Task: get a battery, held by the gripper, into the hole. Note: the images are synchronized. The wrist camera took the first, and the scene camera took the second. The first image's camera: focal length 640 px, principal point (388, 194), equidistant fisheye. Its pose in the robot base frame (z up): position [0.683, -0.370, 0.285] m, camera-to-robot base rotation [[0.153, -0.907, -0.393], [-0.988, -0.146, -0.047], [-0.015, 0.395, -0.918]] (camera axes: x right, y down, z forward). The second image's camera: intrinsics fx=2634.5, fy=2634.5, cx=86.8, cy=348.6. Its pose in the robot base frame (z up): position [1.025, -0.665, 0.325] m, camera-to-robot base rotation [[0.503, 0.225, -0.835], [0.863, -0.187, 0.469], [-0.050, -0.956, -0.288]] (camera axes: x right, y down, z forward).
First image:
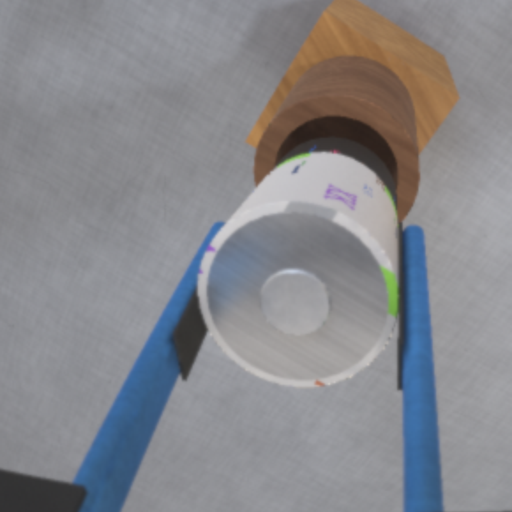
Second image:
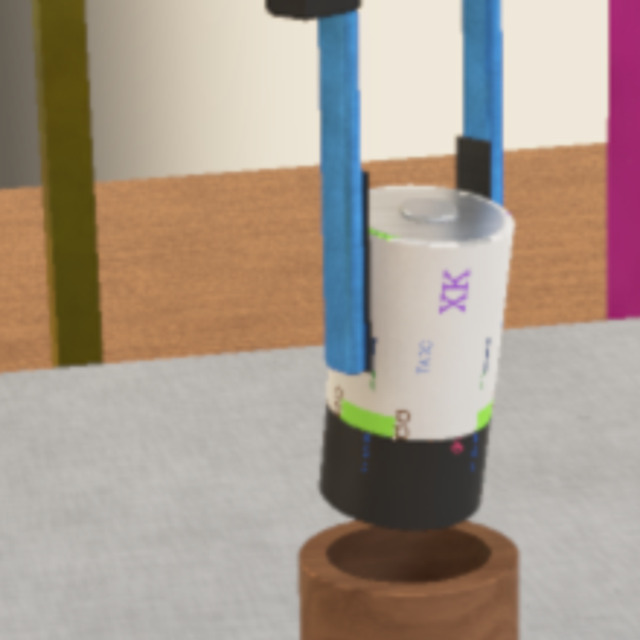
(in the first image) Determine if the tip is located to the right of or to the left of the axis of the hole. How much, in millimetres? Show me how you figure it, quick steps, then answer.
Tip at (331, 201), hole at (335, 176)
Gap along the axis ≈ 12.2 mm
Pushed straight in, it lands at (336, 183)
Its miss has a component of 2.1 px to the right
Scale that way ≈ 3.74 px/mm
Offset = 2.1 / 3.74 = 0.6 mm
=> 0.6 mm right
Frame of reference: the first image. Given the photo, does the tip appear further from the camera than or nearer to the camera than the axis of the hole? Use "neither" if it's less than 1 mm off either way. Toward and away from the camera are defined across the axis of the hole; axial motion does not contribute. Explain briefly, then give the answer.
The first image: tip at (331, 201), hole at (335, 176)
The second image: tip at (399, 494), hole at (408, 552)
Let g be the gap along the axis, d the offset away from the first image's camera, and s the offset to the right in the first image
s ≈ 0.6 mm
In the first image it looks 6.5 mm out along the axis: 0.38 g + 0.92 d = 6.5
In the second image it looks 11.9 mm out along the axis: 0.93 g + 0.31 d - 0.19 s = 11.9
Solving: g = 12.2 mm, d = 2.0 mm
=> Further
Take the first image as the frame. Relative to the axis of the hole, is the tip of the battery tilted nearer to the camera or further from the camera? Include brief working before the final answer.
If it were straight, the battery would be seen about 25° from end-on
It's seen about 16° from end-on
Its tail end leans 25 - 16 = 9° nearer to the camera, so its tip points further from the camera
=> Further
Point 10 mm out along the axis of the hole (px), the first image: (332, 190)
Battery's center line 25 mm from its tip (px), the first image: (320, 232)
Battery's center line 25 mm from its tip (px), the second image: (411, 382)
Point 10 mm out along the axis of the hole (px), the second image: (407, 506)
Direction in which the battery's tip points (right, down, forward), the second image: [-0.04, 0.91, 0.40]
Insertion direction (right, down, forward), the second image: [0.05, 0.96, 0.29]
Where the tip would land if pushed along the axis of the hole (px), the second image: (400, 550)
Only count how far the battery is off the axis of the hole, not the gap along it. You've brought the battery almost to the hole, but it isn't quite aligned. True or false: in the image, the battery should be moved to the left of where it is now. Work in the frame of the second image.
False
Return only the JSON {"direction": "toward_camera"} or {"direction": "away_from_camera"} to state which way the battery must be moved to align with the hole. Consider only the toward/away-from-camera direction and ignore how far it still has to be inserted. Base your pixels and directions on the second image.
{"direction": "toward_camera"}
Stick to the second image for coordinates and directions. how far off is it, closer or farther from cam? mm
farther, 1.5 mm
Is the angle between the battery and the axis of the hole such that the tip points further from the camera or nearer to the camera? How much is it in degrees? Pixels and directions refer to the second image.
6 degrees further
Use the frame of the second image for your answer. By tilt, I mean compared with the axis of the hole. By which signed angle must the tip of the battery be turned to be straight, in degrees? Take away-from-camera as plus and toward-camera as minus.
-6°
